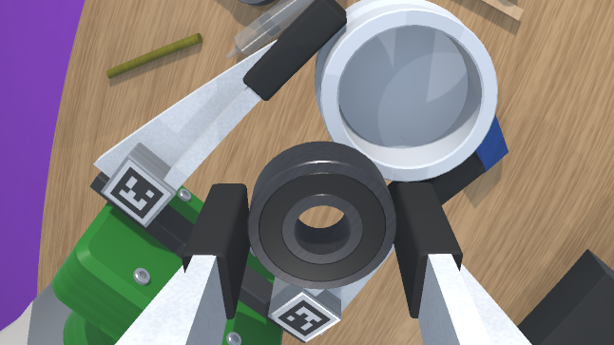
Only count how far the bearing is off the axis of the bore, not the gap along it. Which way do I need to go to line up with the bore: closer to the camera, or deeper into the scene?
Closer to the camera.
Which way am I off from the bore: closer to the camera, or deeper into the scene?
Deeper into the scene.
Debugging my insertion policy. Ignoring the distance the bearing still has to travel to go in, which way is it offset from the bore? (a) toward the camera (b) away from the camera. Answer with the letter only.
b
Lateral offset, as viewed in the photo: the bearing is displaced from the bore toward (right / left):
Left
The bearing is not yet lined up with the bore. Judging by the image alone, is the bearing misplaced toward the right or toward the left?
Toward the left
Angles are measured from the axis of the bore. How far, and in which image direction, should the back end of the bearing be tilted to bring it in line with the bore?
3° to the left
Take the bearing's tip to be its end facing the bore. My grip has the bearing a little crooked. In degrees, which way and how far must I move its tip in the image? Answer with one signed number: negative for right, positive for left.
-3°
